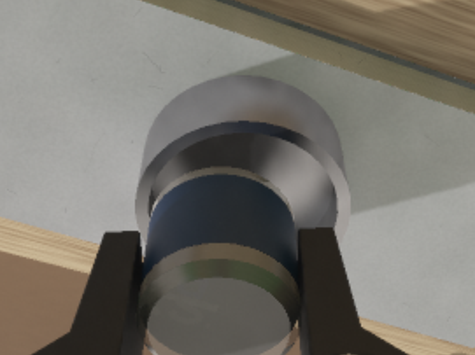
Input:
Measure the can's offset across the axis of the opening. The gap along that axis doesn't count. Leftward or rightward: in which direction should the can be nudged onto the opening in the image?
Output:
Rightward
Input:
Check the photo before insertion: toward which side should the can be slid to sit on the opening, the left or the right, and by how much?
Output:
The right, 3.9 mm
